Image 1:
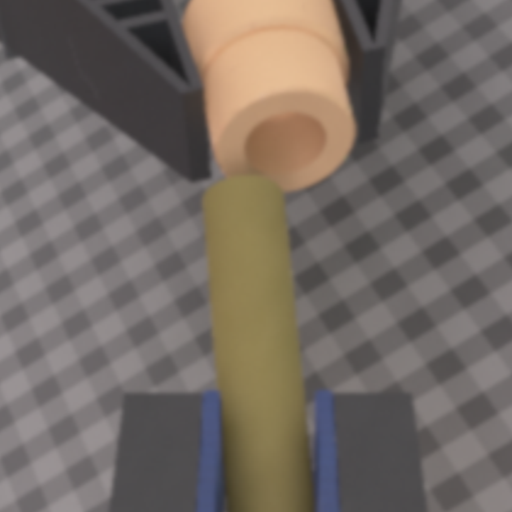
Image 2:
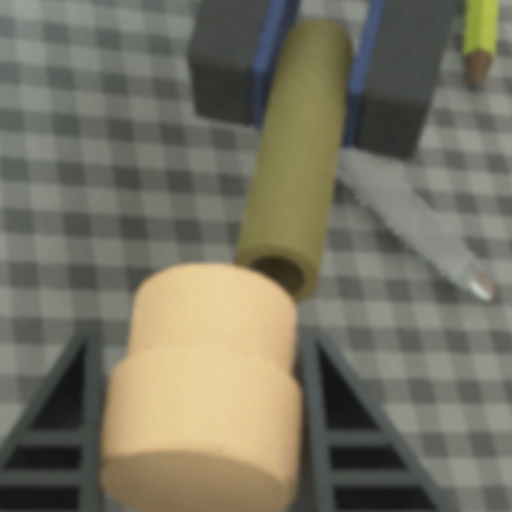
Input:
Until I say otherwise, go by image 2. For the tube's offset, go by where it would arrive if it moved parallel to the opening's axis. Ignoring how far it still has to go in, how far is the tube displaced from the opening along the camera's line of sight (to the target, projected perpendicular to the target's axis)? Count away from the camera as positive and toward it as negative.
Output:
+2.2 mm

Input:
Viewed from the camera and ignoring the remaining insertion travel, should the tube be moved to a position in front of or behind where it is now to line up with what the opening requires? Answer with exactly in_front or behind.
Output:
in_front

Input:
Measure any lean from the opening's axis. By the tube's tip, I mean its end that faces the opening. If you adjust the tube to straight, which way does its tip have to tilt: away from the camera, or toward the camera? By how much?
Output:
Away from the camera, 9 degrees

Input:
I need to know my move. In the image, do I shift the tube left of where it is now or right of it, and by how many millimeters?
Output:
Left of it, 6.9 mm

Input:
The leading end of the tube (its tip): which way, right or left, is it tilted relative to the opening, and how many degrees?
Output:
Left, 5°

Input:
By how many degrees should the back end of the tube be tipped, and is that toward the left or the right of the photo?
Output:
5°, toward the left.

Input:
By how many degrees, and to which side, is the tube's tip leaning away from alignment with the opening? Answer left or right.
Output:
5 degrees, left
